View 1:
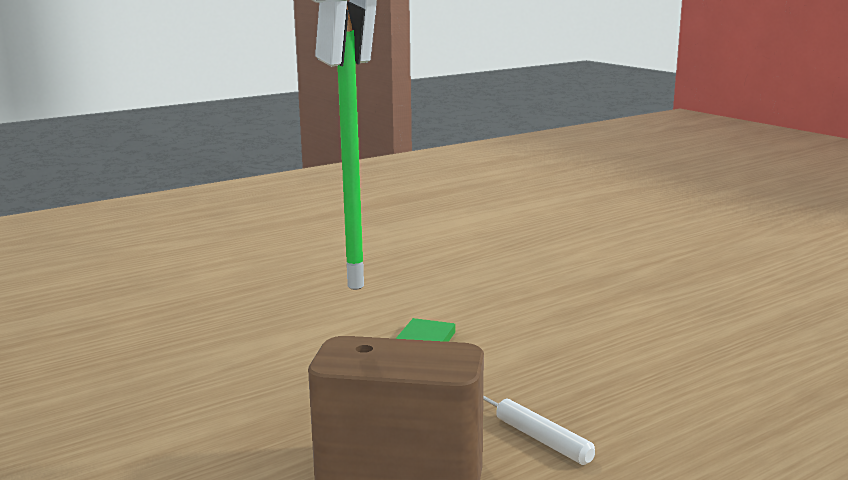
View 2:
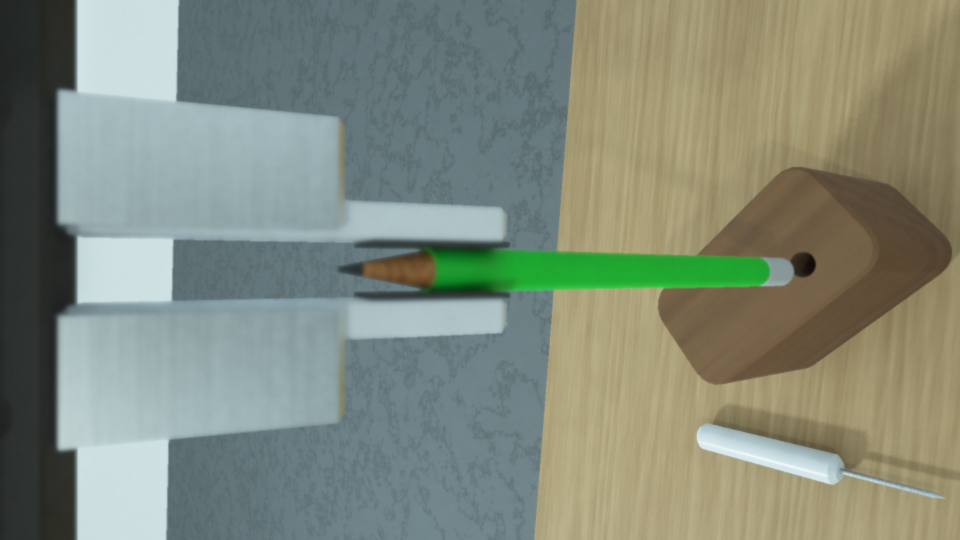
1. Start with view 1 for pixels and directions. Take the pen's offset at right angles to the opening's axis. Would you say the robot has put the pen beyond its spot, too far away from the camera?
Yes
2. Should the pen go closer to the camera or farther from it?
Closer
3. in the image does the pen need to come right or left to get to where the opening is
right
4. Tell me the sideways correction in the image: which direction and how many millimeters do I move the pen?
Right, 2.6 mm
